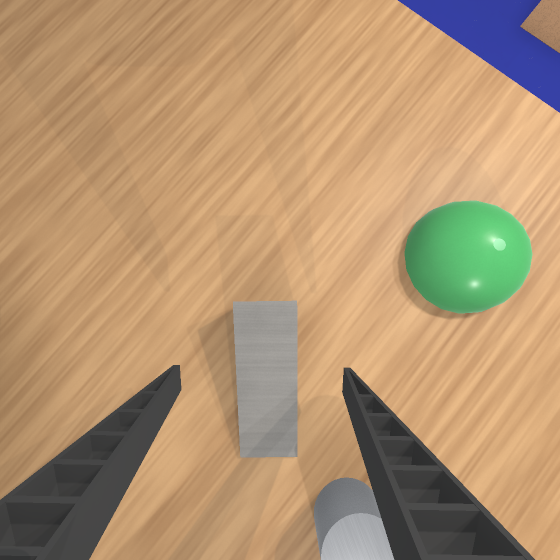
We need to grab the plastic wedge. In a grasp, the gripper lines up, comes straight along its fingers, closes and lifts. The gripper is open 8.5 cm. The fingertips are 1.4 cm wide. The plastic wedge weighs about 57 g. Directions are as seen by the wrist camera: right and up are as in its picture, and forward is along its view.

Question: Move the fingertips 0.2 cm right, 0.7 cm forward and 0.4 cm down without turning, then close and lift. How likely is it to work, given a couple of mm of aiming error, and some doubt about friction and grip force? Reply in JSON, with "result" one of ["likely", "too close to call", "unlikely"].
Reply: {"result": "unlikely"}

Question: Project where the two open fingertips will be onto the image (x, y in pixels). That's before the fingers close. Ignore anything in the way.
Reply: (189, 380) and (344, 383)

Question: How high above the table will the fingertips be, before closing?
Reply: 2.9 cm

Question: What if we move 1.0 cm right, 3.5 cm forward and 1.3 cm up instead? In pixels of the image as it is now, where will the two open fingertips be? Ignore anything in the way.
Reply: (214, 339) and (347, 341)

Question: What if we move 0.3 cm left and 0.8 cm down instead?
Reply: (174, 392) and (336, 395)

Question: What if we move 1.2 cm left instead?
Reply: (156, 377) and (319, 380)

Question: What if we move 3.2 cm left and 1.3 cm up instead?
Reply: (120, 353) and (282, 355)
